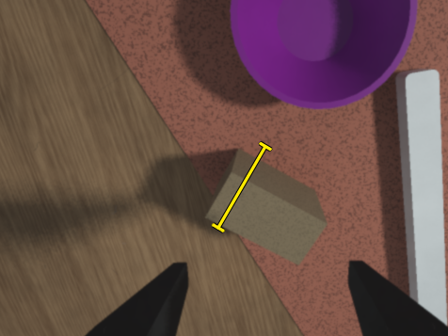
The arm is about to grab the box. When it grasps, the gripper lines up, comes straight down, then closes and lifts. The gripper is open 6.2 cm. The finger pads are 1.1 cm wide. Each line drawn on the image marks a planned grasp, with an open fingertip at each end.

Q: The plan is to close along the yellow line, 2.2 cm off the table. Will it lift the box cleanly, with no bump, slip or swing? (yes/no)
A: yes
